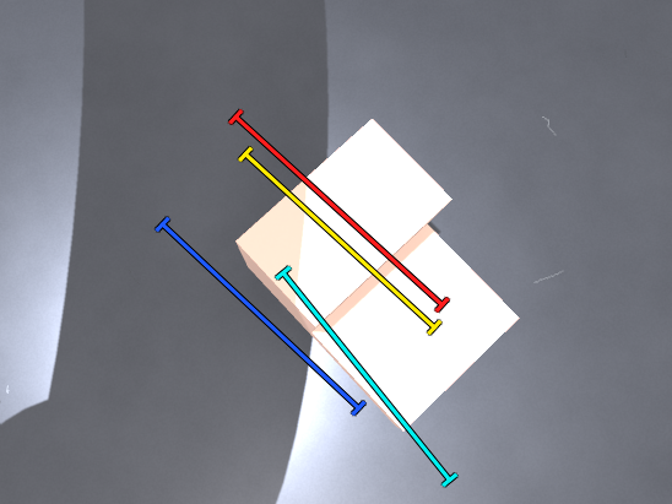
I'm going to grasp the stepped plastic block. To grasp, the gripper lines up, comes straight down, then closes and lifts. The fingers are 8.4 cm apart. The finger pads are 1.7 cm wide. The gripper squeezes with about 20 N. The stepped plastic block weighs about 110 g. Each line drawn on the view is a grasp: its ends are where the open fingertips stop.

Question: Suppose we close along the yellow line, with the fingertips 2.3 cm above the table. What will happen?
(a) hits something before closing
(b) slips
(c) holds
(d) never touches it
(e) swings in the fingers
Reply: c
